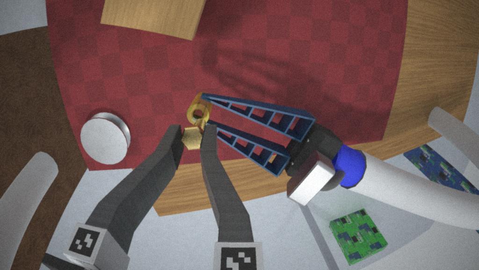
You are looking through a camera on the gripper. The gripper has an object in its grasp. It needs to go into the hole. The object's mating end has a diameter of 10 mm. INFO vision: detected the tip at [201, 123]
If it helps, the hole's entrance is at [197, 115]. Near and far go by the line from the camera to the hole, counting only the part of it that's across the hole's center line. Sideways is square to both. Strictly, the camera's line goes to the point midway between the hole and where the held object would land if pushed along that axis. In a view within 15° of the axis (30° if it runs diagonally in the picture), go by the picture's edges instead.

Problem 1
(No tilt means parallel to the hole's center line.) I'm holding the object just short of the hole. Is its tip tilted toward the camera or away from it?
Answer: Away from the camera.
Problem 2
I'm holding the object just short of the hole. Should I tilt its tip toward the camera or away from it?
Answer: Toward the camera.
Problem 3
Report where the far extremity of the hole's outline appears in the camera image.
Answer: [196, 119]
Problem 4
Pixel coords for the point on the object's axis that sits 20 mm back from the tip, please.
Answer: [198, 128]
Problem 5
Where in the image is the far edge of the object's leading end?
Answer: [199, 128]
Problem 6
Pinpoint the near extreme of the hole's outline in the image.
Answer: [199, 110]
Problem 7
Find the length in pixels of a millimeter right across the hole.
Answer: 1.1
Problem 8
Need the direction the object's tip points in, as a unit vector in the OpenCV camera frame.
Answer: [-0.05, -0.26, 0.96]
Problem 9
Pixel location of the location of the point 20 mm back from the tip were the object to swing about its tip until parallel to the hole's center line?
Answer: [197, 133]
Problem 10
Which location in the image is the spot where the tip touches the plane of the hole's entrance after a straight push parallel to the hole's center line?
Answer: [202, 118]
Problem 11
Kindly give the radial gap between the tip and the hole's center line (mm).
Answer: 5.9
